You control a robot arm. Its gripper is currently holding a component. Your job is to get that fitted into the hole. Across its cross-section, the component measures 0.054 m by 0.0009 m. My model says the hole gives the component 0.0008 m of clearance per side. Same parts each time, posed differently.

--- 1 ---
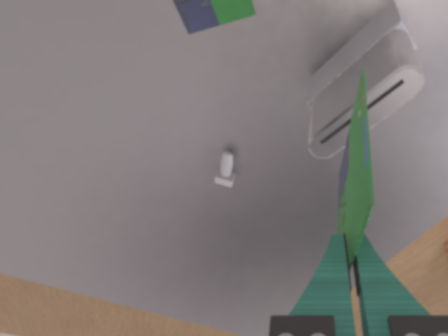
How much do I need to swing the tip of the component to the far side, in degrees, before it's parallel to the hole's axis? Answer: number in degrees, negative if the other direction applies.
-1

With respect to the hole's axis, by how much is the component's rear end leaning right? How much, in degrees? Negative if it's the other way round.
-1

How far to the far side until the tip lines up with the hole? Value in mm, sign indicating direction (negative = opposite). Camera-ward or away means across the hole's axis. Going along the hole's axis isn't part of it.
+7.2

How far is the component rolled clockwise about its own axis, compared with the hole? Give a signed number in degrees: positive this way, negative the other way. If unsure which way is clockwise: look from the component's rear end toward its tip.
-41

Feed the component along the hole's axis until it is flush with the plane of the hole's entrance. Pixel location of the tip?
(349,103)

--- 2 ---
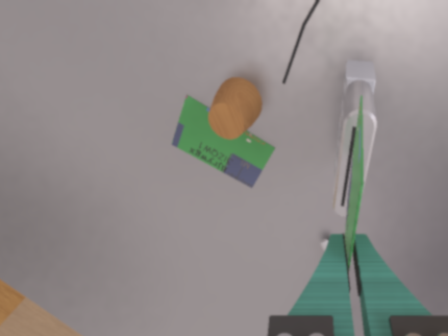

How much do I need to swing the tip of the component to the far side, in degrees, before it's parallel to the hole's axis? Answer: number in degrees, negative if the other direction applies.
-5

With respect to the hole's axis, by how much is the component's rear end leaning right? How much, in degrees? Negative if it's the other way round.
-1

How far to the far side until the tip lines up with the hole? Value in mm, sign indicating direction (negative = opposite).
+23.2

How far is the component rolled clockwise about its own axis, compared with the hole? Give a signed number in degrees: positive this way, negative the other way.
-1

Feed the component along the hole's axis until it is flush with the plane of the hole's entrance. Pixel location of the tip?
(354,134)

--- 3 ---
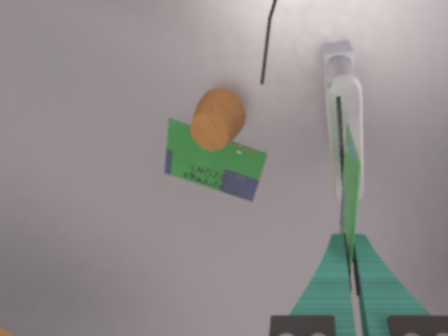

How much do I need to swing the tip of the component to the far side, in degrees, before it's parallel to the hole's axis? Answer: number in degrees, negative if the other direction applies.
-13

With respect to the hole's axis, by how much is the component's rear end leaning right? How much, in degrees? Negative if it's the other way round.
0

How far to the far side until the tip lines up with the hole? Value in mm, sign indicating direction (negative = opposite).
-9.5

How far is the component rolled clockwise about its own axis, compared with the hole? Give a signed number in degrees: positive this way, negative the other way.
+8

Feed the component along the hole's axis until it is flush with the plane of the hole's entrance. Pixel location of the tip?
(342,164)

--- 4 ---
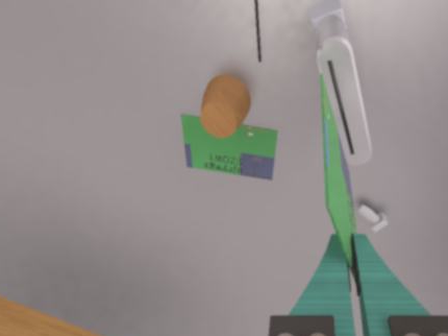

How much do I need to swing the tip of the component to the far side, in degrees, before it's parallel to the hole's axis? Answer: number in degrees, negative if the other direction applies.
+3

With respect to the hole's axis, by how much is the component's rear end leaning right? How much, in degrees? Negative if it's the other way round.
-1

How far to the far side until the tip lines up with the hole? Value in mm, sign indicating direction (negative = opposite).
+5.0

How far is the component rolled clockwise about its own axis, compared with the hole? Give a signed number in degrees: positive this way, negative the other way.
0

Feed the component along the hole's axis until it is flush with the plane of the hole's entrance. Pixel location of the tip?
(333,105)

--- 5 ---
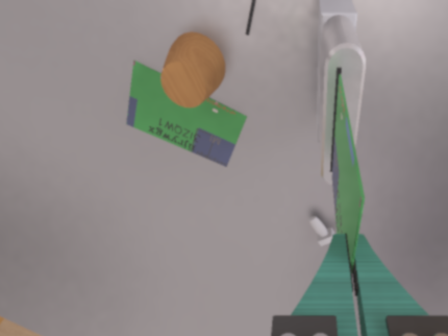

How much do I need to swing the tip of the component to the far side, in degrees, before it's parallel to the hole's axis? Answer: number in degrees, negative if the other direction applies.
0

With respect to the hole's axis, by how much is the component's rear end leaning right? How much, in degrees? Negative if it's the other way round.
0

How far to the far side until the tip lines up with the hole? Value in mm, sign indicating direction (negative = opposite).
0.0

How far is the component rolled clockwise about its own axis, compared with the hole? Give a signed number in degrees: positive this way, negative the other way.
0

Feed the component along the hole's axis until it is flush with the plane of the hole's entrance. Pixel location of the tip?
(335,126)

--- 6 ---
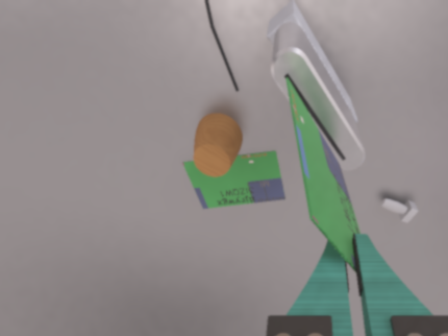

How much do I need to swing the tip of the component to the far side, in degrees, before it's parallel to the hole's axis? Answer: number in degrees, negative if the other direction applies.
+5

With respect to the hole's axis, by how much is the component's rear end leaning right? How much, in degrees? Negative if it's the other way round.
+3

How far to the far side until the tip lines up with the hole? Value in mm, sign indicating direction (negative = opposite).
+3.2

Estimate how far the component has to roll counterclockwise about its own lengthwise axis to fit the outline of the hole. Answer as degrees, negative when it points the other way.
+5

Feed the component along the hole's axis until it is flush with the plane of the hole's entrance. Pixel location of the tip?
(314,116)

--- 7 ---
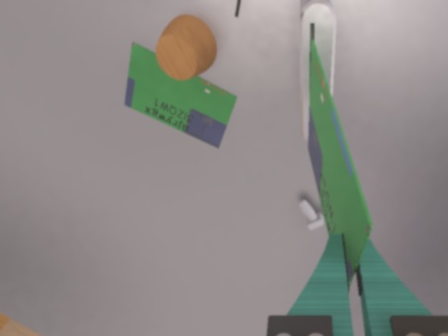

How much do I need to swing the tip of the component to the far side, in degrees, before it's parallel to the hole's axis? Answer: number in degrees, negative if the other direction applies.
+18

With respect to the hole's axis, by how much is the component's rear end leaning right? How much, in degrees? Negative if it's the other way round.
+9

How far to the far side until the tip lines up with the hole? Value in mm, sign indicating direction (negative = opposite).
+4.3

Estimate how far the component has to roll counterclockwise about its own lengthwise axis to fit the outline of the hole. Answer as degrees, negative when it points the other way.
0

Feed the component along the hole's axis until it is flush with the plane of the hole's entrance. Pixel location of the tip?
(309,74)
